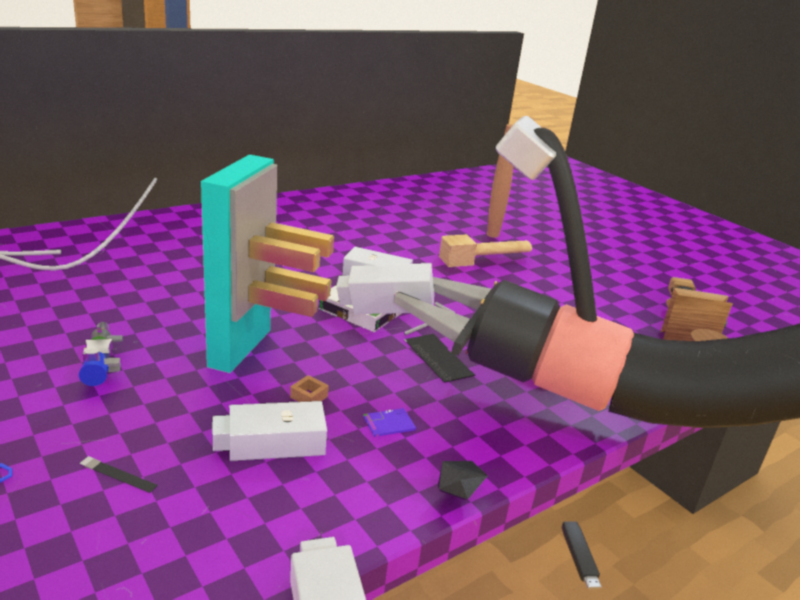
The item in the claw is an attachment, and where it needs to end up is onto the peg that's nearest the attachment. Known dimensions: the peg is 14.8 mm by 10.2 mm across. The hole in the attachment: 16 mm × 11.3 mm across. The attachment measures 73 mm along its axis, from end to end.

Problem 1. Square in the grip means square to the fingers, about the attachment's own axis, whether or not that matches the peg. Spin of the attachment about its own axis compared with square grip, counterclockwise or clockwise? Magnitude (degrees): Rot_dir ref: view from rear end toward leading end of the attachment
Counterclockwise, 16 degrees

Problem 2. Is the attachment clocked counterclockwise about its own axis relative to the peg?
Yes

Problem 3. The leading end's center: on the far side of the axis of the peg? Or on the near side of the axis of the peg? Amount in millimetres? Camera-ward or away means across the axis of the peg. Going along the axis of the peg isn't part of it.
Can't tell exactly from this view: somewhere between 4 mm to the far side and 15 mm to the far side. A closer look or another angle would help.

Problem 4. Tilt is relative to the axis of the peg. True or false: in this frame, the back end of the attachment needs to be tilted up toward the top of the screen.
False
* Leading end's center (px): [339, 290]
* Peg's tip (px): [329, 290]
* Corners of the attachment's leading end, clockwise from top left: [339, 275], [342, 294], [340, 305], [336, 286]
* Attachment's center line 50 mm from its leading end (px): [402, 288]
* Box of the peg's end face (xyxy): [326, 280, 331, 300]
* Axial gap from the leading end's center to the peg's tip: 7 mm
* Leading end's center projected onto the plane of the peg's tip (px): [331, 288]
